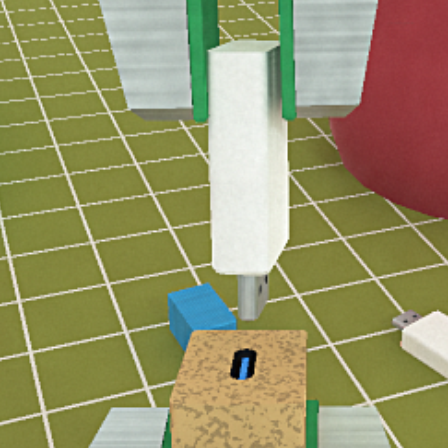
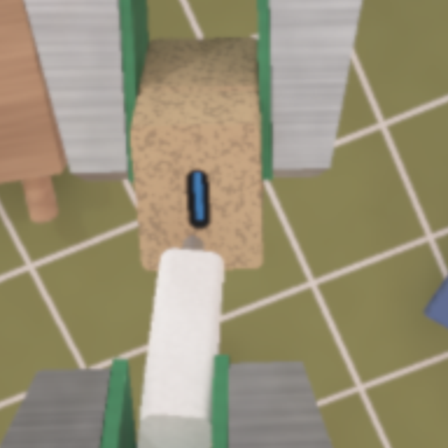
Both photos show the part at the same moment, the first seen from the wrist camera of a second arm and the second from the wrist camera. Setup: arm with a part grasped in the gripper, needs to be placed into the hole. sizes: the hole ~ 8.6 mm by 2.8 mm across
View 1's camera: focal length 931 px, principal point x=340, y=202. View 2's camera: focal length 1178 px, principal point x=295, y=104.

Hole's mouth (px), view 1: x=243, y=363
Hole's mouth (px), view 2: x=198, y=199
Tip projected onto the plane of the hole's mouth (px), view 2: x=193, y=240
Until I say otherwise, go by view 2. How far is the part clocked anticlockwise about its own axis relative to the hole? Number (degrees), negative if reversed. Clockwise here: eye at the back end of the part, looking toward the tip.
-8.2
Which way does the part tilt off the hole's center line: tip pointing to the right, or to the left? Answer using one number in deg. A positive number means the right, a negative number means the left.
0.0
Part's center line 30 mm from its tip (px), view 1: x=248, y=68
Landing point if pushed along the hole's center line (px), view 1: x=254, y=343
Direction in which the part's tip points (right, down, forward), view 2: [-0.02, -0.49, 0.87]
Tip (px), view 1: x=253, y=309
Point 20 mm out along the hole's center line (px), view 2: x=188, y=306
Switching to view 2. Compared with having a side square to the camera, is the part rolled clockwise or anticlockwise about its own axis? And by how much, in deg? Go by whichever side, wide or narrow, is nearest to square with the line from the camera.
Clockwise, 0.6 deg
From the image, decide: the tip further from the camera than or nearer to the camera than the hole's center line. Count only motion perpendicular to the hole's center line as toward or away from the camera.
Further
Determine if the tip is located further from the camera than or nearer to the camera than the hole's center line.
Further
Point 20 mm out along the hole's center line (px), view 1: x=239, y=202
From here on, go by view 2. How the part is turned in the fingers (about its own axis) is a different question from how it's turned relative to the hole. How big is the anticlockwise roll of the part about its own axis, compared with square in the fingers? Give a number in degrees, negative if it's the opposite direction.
-8.2
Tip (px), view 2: x=191, y=263
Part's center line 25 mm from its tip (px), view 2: x=176, y=414
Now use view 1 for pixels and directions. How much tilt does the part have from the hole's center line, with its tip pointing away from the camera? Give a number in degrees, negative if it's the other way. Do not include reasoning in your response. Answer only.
0.0
